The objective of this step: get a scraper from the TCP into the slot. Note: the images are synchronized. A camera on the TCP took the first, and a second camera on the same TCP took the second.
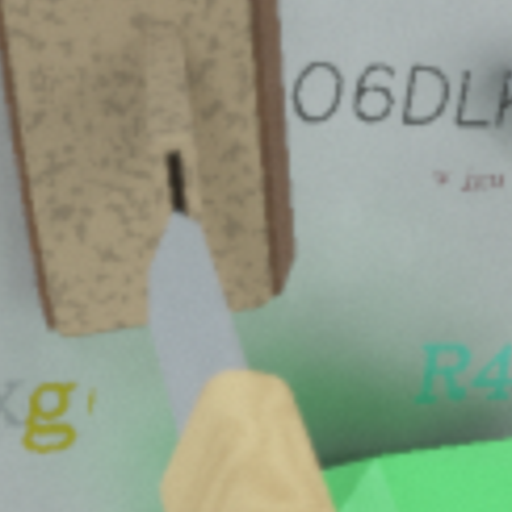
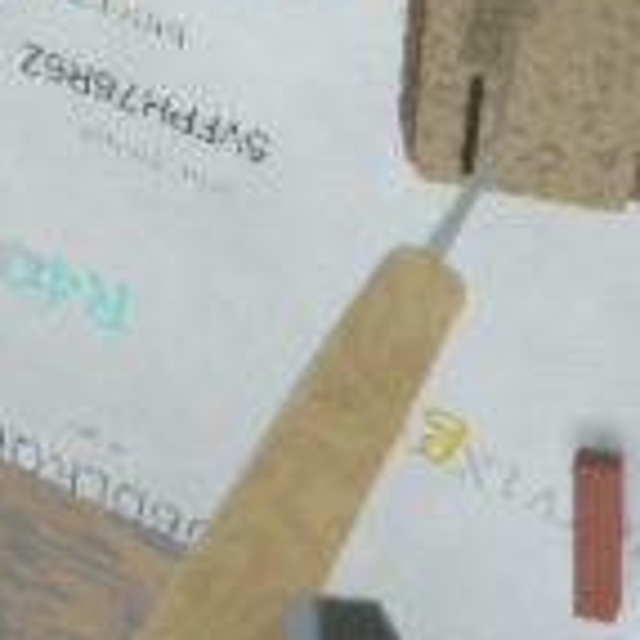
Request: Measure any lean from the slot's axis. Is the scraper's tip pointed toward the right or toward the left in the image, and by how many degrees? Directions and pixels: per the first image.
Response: Toward the left, 6°

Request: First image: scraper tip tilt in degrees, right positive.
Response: -6

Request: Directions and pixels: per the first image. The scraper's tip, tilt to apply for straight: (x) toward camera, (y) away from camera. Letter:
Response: y

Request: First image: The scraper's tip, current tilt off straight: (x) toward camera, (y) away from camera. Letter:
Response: x

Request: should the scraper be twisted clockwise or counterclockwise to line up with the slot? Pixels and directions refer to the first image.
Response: counterclockwise

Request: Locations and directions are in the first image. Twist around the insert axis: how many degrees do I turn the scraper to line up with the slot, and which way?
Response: 26°, counterclockwise

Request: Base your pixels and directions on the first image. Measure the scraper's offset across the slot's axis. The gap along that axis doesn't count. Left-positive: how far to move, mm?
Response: -2.2 mm

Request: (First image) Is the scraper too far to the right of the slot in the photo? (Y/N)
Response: N

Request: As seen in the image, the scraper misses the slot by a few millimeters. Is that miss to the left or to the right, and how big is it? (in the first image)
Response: To the left, 2.2 mm
